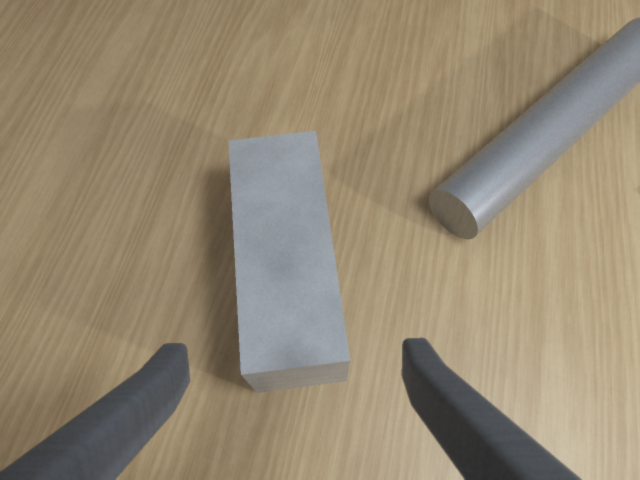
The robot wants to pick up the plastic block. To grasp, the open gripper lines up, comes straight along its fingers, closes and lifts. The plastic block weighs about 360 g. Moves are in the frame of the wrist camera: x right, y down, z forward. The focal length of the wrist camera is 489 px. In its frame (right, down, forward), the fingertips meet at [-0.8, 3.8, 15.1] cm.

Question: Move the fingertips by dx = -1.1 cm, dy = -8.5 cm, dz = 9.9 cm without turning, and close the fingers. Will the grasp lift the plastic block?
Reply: No.
